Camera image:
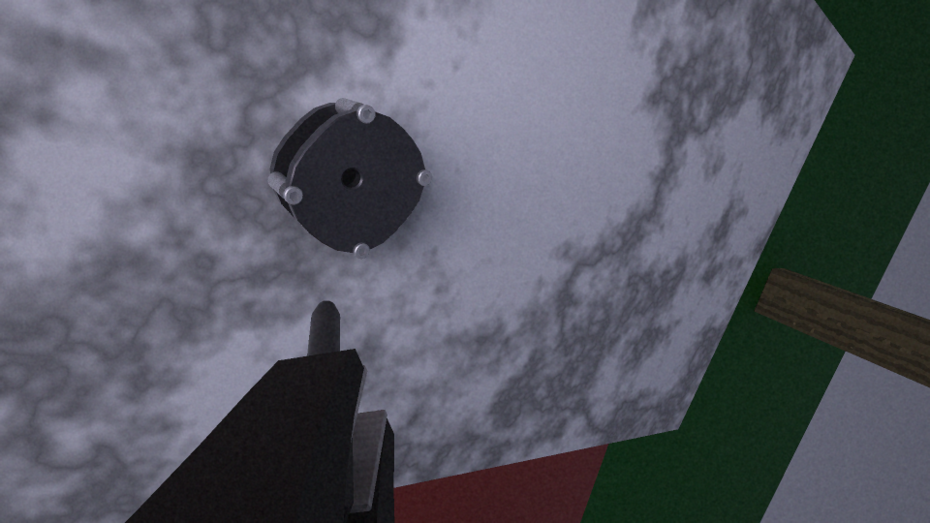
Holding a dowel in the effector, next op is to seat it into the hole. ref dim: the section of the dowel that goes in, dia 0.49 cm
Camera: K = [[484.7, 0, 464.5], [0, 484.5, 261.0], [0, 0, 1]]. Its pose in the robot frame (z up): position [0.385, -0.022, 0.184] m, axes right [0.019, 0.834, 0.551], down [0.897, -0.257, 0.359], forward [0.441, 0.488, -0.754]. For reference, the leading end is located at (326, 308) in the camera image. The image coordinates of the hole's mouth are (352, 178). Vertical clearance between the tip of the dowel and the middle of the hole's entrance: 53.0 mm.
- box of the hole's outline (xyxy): [343, 169, 361, 188]
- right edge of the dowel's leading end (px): (335, 307)
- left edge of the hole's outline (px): (343, 180)
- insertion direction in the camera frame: [-0.55, -0.36, 0.75]
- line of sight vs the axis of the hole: 25°
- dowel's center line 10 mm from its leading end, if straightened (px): (346, 334)
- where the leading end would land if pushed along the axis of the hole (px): (259, 221)

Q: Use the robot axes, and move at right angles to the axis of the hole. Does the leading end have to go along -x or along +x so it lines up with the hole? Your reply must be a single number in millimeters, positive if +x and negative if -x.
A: -7

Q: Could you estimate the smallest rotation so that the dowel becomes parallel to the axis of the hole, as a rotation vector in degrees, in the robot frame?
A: [-21, -2, 0]

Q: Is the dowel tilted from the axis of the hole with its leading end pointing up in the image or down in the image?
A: up

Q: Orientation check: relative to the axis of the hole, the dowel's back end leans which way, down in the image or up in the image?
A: down

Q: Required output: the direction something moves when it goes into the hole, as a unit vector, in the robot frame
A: [0.00, 0.00, -1.00]

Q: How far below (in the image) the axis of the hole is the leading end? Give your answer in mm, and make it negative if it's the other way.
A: 7

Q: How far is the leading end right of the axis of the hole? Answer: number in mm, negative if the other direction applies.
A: -27

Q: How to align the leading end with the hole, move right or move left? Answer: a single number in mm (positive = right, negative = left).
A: 27

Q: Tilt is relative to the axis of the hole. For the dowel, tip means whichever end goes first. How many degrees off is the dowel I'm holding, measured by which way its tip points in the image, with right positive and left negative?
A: 21°
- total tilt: 21°
